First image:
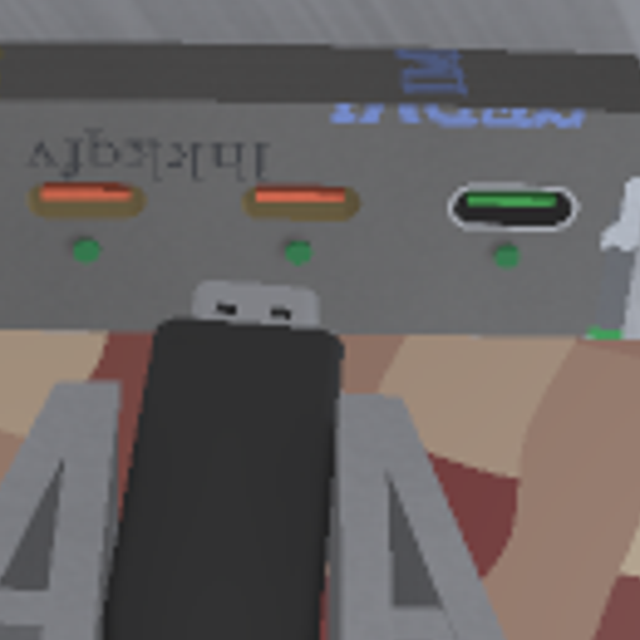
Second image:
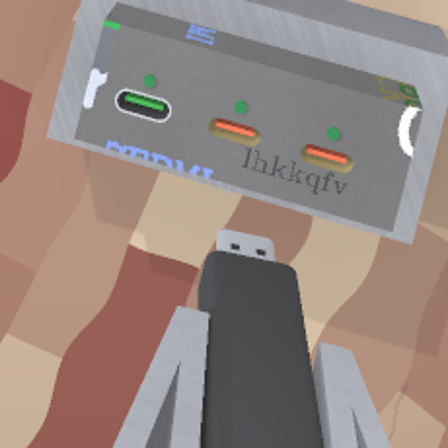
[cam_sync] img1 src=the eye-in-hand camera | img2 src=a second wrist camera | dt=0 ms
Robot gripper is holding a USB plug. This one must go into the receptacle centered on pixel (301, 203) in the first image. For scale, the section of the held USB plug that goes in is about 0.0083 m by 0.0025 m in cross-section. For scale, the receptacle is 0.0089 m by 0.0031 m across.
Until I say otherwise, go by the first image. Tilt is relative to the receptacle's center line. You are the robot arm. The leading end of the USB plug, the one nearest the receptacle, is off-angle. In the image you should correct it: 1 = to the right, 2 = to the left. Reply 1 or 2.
2
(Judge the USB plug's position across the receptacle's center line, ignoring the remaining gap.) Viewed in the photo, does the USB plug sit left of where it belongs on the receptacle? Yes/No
Yes
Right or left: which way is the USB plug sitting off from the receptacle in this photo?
left
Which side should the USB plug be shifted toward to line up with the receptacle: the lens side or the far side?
the far side
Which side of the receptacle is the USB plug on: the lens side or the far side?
the lens side
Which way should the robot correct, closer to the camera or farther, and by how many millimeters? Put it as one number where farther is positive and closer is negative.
+4.9 mm
